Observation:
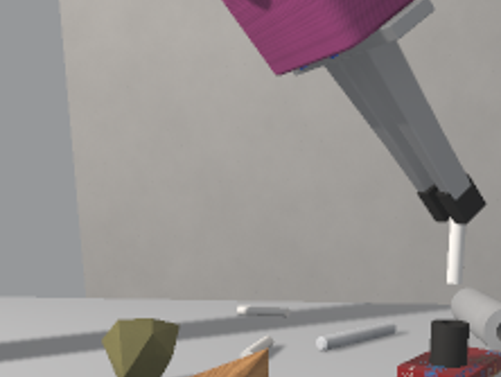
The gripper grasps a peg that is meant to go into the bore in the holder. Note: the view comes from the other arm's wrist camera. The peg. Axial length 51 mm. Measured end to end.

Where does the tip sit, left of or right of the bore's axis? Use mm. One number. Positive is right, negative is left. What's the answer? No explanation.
0.5
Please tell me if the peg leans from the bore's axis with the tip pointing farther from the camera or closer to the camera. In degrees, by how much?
Can't tell exactly from this view: probably between 25° closer and 10° farther. A closer look or another angle would help.
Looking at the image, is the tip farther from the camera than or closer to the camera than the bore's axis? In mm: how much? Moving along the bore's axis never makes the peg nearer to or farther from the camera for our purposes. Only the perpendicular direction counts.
Can't tell exactly from this view: somewhere between 17.0 mm closer and 11.0 mm farther. A closer look or another angle would help.
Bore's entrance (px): (450, 322)
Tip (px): (454, 283)
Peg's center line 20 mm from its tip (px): (456, 244)
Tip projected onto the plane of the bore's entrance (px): (451, 322)
